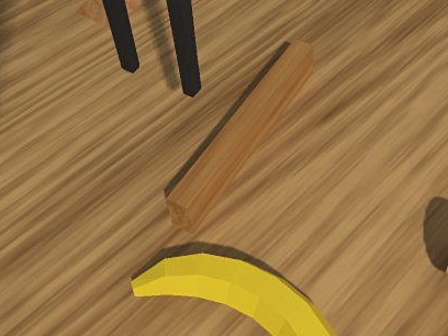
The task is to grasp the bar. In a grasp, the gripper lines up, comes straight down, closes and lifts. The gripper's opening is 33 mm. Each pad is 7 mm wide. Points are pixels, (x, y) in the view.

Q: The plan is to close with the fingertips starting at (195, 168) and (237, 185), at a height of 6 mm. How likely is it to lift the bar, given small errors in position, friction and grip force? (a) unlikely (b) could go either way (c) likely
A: c
